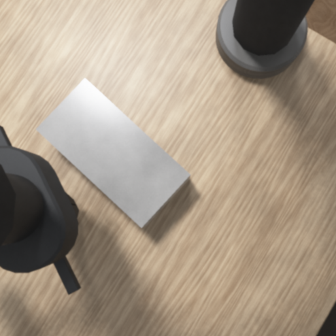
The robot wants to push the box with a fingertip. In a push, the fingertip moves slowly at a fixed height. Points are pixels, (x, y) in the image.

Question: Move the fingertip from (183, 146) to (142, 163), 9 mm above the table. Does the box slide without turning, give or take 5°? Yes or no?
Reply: No
